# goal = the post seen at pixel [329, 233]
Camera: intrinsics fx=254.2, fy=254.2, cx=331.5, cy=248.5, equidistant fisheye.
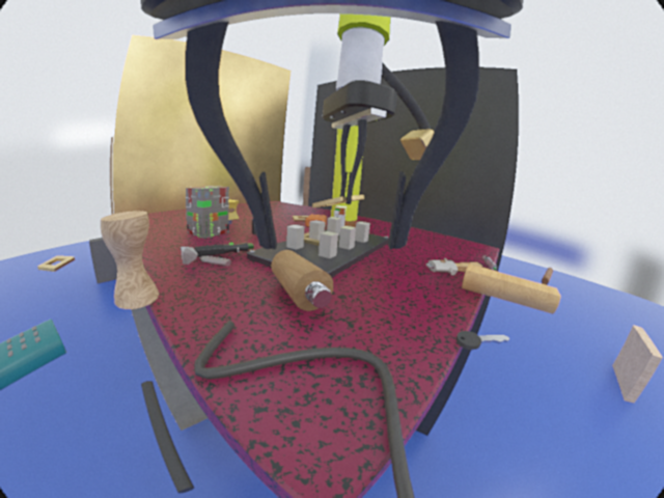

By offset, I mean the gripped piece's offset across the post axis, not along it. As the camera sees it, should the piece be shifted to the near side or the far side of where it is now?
the near side
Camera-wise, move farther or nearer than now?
Nearer
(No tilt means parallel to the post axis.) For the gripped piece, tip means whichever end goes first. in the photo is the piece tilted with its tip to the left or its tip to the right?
right
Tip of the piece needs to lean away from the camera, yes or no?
Yes
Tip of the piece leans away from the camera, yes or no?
No
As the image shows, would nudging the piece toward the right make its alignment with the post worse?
Yes
